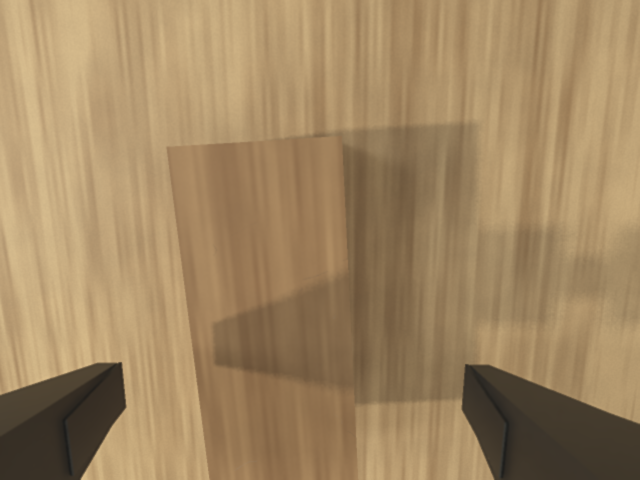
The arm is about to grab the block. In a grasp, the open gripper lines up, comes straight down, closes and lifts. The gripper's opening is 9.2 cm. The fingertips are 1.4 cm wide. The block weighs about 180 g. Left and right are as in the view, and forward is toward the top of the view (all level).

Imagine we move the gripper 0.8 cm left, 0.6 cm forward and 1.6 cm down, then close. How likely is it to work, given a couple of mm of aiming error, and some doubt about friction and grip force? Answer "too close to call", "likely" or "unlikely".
unlikely

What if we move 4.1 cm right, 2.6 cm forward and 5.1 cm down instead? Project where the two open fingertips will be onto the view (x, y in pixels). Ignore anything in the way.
(289, 250) and (533, 251)

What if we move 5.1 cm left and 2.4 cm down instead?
(2, 345) and (281, 346)

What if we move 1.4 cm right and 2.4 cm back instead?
(180, 462) and (505, 464)

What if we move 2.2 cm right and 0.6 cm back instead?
(206, 403) and (542, 405)
